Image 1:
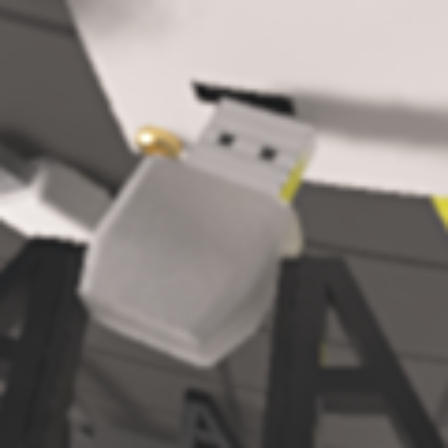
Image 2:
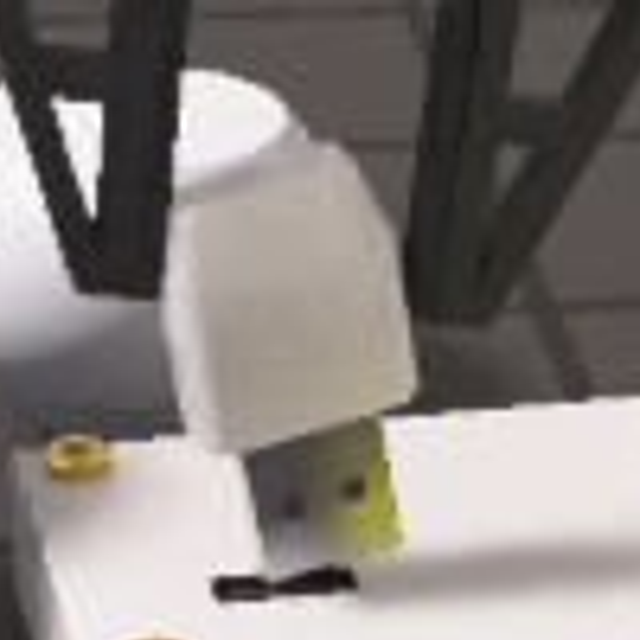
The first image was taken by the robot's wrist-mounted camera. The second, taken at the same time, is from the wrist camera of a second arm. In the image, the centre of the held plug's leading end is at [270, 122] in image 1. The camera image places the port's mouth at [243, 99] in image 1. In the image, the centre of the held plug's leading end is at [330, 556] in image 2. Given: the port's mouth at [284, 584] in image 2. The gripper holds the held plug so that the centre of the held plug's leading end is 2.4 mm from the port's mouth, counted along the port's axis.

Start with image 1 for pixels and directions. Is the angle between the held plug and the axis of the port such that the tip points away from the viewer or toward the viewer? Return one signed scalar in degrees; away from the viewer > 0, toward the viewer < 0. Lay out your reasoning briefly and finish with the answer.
If it were straight, the held plug would be seen about 61° from end-on
It's seen about 59° from end-on
Its rear end leans 61 - 59 = 2° toward the viewer, so its tip points away from the viewer
So: 2
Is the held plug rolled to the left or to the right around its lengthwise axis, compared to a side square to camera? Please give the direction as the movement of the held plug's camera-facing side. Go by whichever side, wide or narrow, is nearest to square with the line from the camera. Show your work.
Across its tip, its midline runs from [225, 107] to [317, 137]
Square to the camera, that would run from [226, 96] to [315, 147]
So it's rolled about 23° to the left
So: Left
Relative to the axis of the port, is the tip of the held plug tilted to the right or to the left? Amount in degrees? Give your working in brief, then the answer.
Tip at [270, 122]
30 mm back along its center line: [146, 326]
If it were straight, that would be at [206, 354]
The difference has a component of 65.1 px to the left
At about 9.89 px/mm, that's 65.1 / 9.89 = 6.6 mm
Its rear end leans asin(6.6 / 30) = 13° that way, so its tip points to the right
So: Right, 13 degrees
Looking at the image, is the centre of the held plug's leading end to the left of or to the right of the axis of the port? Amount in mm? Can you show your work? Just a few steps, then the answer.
Tip at [270, 122], port at [243, 99]
Gap along the axis ≈ 2.4 mm
Pushed straight in, it lands at [275, 106]
Its miss has a component of 32.6 px to the right
Scale that way ≈ 8.48 px/mm
Offset = 32.6 / 8.48 = 3.8 mm
So: Right, 3.8 mm
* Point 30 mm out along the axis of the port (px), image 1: [175, 325]
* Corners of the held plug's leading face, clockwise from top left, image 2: [257, 567], [391, 527], [404, 544], [268, 585]
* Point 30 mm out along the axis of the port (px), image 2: [289, 214]
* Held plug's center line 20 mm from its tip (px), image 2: [282, 314]
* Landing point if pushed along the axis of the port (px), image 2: [329, 583]
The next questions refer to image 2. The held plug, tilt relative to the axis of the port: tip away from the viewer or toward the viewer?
Toward
